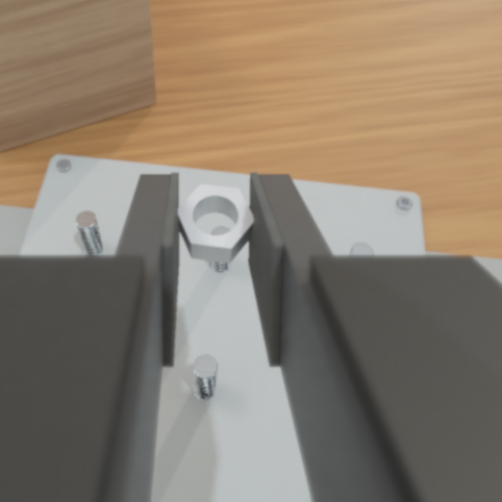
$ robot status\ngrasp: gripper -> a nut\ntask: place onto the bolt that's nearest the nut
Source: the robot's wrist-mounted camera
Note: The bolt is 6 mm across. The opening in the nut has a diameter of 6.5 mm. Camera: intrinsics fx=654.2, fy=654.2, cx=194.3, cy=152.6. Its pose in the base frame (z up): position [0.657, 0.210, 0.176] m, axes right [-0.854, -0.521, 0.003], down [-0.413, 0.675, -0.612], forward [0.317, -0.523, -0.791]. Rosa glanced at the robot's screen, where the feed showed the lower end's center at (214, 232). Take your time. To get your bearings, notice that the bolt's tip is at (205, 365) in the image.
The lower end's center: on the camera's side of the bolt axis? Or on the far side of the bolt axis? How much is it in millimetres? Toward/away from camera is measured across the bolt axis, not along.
6 mm to the camera's side
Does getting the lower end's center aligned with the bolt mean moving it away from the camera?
Yes
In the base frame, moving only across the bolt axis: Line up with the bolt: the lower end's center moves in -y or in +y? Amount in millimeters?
5 mm -y
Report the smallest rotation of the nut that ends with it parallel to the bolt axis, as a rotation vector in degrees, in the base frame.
[3, 1, 0]
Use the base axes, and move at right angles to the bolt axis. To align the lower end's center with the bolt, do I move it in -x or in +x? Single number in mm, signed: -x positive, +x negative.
-3
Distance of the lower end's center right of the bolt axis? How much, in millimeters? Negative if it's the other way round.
1
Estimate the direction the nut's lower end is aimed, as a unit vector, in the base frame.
[0.02, -0.05, -1.00]
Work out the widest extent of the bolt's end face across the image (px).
24
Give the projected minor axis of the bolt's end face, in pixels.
24
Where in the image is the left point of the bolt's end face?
(193, 365)
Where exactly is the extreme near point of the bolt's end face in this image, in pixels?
(205, 378)
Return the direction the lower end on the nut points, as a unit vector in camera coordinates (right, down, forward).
[0.01, 0.57, 0.82]
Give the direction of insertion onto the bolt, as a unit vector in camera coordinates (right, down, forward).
[0.00, 0.61, 0.79]
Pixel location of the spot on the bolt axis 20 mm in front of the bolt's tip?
(207, 333)
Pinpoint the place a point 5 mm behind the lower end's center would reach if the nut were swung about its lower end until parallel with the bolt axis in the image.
(215, 213)
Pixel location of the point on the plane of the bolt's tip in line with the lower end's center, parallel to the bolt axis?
(206, 392)
